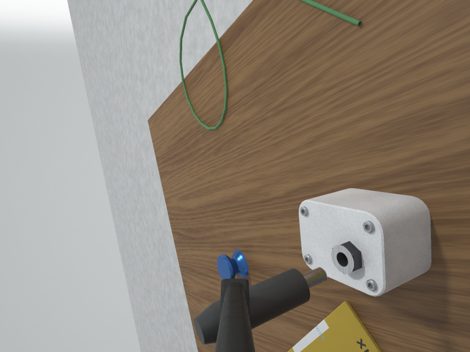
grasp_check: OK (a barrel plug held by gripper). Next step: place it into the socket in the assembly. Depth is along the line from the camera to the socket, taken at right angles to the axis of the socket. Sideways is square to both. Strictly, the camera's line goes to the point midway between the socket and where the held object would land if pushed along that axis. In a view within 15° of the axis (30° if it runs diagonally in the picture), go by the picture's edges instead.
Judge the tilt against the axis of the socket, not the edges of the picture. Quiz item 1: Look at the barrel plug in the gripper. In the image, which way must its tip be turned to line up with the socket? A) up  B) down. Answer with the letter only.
B

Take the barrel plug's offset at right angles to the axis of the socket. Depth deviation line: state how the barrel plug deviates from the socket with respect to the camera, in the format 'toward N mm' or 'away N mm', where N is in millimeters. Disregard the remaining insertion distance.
toward 9 mm

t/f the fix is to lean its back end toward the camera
true

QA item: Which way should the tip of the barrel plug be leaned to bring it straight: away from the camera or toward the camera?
The tip should be leaned 6° away from the camera.

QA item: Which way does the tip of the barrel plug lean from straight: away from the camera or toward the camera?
The tip leans 6° toward the camera.
